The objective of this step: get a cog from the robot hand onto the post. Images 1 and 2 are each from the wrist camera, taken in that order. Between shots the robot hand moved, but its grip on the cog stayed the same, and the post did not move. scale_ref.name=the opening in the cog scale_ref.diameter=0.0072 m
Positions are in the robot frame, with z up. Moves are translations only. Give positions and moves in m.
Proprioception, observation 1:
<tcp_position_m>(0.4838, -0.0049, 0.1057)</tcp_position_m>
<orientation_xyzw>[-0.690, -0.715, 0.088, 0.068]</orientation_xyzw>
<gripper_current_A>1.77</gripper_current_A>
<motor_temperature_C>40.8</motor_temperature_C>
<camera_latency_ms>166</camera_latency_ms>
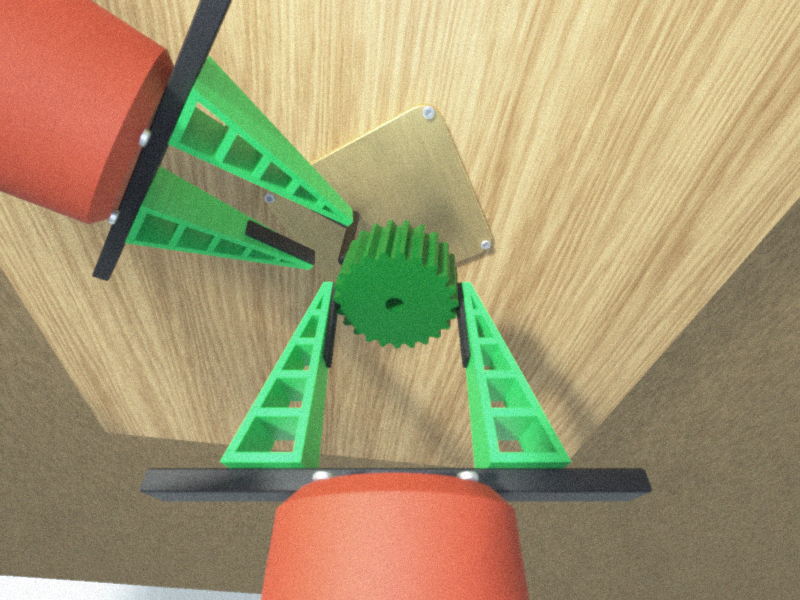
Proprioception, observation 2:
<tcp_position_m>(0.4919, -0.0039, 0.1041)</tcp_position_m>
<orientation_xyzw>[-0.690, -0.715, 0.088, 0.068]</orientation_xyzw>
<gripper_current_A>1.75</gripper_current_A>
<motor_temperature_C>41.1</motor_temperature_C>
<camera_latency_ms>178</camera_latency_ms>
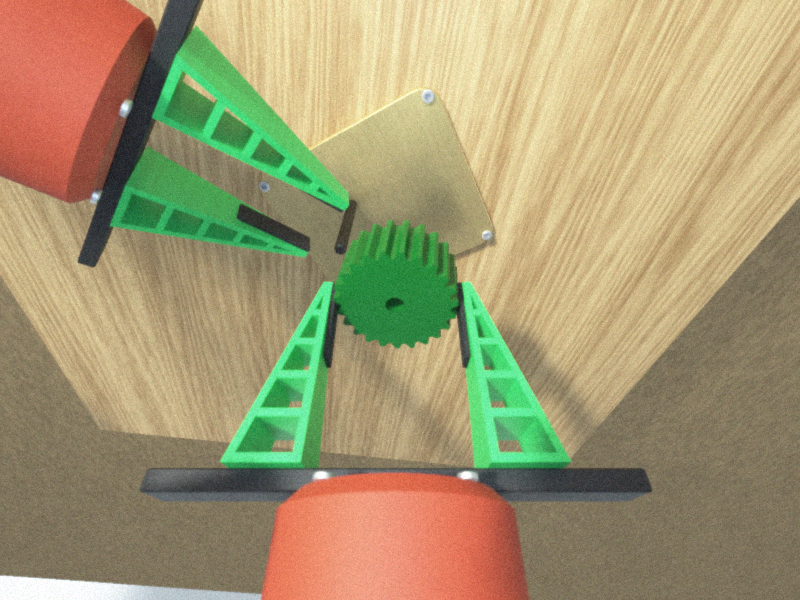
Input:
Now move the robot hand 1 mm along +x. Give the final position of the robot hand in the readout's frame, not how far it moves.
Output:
(0.4929, -0.0039, 0.1041)

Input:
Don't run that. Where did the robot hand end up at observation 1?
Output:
(0.4838, -0.0049, 0.1057)

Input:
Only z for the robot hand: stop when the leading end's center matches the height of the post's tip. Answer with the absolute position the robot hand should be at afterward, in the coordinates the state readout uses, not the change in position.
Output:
(0.4919, -0.0039, 0.0684)
